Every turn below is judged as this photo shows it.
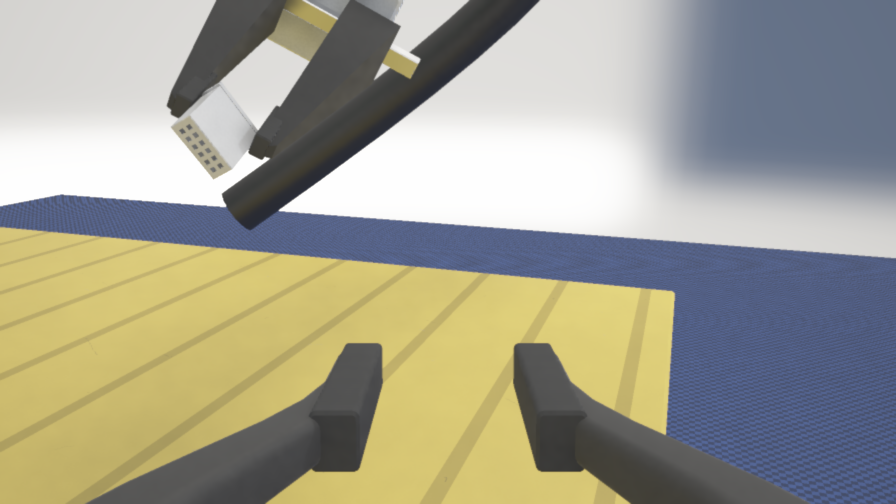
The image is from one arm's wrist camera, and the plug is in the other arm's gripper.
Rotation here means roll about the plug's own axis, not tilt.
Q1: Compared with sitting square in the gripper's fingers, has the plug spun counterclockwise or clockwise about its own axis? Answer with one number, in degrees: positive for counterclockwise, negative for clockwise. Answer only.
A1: -31
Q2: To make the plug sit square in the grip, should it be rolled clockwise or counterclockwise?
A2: counterclockwise
